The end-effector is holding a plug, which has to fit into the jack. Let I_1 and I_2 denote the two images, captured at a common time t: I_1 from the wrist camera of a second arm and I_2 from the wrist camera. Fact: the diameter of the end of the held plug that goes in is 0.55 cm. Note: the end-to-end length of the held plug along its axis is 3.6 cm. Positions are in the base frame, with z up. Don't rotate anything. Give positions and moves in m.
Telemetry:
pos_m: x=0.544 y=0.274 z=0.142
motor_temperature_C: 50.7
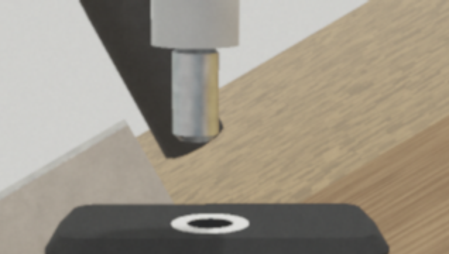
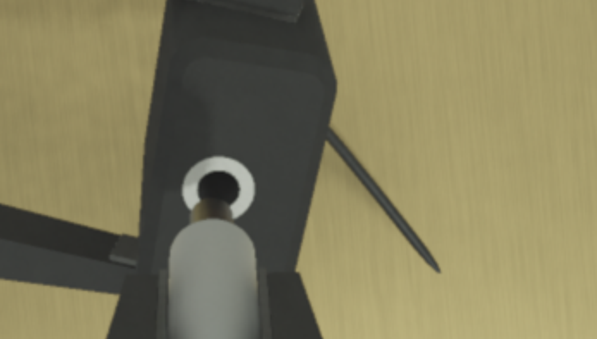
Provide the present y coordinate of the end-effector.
0.274
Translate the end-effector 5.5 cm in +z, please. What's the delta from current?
x=0.000 y=0.000 z=0.055
